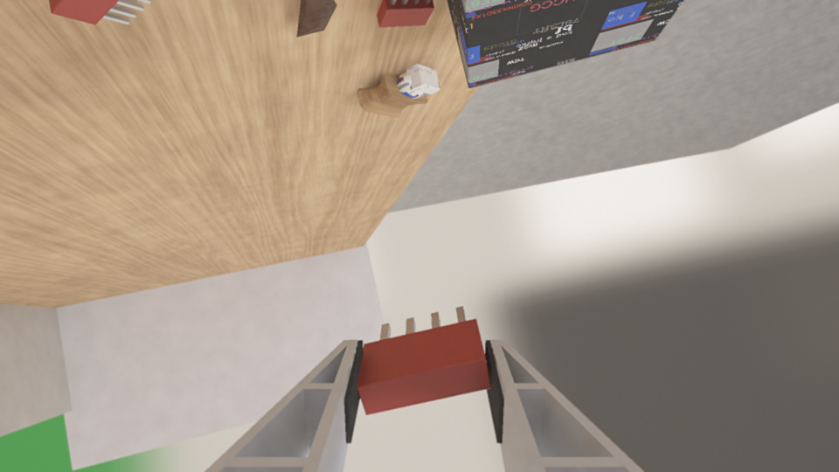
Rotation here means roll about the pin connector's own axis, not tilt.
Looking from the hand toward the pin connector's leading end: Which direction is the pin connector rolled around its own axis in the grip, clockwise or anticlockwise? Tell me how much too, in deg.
anticlockwise, 13.9°
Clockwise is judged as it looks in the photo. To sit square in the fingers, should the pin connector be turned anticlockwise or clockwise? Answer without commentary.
clockwise
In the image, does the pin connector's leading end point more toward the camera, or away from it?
away
